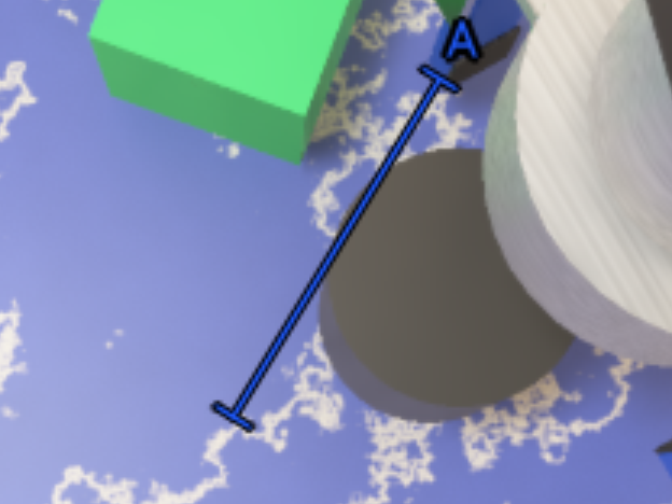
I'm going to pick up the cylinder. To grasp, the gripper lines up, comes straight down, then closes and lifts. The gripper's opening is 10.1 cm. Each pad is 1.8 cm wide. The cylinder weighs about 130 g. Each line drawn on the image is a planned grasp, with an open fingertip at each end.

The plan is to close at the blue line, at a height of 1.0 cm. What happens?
It slips out as the fingers close.
